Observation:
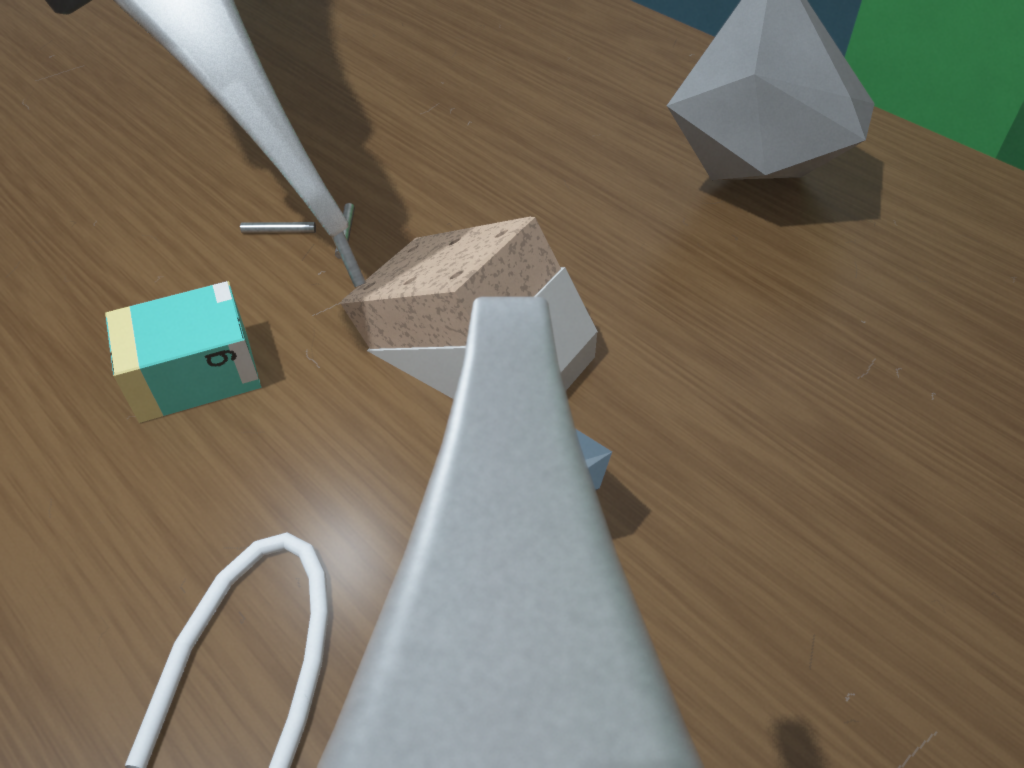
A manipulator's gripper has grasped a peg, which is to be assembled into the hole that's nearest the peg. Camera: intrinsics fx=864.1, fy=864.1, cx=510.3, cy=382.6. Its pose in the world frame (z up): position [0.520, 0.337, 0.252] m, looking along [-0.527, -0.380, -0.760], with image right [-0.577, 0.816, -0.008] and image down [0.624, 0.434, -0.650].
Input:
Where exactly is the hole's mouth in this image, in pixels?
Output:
(369, 285)
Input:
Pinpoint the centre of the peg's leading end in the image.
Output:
(360, 285)
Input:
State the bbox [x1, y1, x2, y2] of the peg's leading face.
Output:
[354, 282, 366, 287]
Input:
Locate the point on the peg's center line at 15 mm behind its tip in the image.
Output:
(343, 248)
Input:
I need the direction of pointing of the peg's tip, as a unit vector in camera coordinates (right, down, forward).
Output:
[0.39, 0.91, 0.13]
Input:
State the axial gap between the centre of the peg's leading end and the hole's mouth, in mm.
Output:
2.2
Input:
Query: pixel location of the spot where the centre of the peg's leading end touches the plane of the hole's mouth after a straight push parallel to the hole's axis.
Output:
(363, 289)
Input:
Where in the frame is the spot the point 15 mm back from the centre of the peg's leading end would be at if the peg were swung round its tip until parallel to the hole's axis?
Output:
(339, 251)
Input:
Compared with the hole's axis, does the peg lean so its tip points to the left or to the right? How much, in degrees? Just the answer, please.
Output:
8.1 degrees left
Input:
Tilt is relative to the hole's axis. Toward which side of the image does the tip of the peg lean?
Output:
Left
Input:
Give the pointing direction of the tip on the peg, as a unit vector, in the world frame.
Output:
[0.27, 0.67, -0.69]
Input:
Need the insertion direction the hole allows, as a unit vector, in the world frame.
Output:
[0.00, 0.54, -0.84]
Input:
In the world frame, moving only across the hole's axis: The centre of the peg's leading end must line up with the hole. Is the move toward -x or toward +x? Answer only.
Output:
-x
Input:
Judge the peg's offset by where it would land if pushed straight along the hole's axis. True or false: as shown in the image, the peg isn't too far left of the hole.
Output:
False
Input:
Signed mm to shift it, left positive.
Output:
-2.8 mm
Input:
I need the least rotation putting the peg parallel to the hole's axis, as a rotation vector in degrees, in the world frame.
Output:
[-11, 13, 9]
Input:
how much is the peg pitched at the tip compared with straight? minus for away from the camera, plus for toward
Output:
+17.3°
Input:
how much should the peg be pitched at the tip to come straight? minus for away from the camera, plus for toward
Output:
-17.3°
